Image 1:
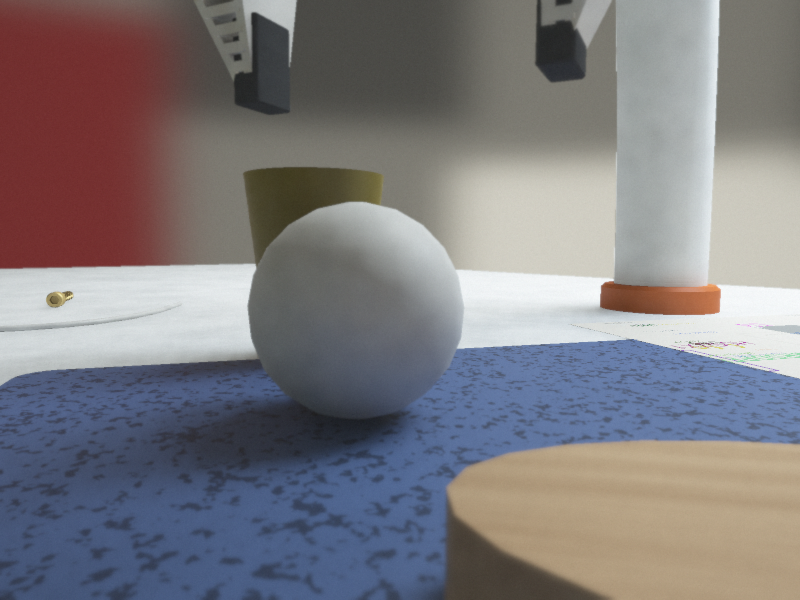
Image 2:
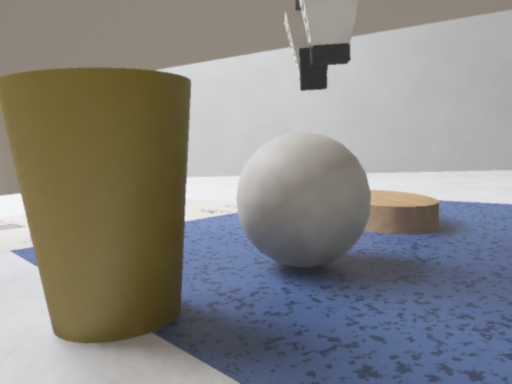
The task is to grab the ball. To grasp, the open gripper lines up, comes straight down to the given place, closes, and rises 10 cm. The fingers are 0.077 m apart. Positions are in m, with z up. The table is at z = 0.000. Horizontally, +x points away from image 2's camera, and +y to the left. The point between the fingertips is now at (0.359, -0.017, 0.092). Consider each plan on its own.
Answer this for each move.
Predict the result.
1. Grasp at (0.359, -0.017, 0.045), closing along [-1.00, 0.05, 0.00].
A finger hits the ball on the way in.
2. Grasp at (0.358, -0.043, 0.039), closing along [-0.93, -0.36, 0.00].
The fingers miss it, and close on air.
